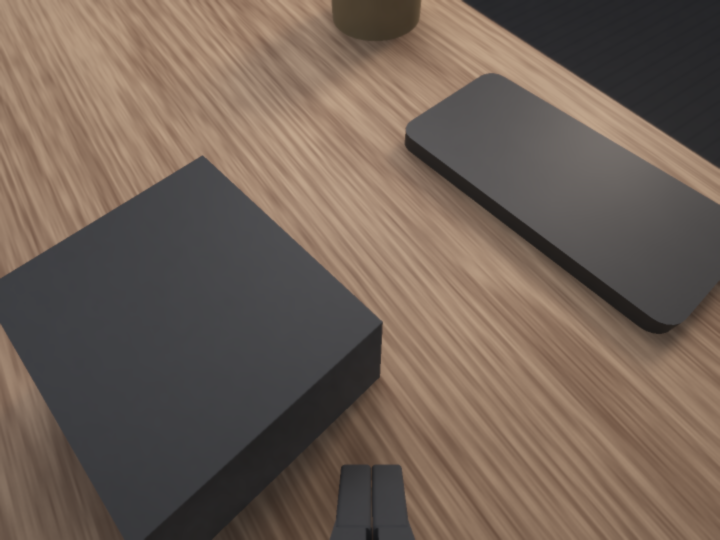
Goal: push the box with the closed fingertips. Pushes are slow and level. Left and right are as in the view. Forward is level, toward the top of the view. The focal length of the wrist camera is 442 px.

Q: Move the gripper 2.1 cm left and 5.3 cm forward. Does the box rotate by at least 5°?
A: Yes.

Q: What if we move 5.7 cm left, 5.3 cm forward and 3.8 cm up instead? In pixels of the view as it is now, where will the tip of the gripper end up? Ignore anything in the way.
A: (194, 291)

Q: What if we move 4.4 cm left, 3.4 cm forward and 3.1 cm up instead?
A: (231, 355)

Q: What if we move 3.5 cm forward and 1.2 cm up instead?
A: (370, 370)

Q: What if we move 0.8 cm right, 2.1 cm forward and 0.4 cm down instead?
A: (393, 420)
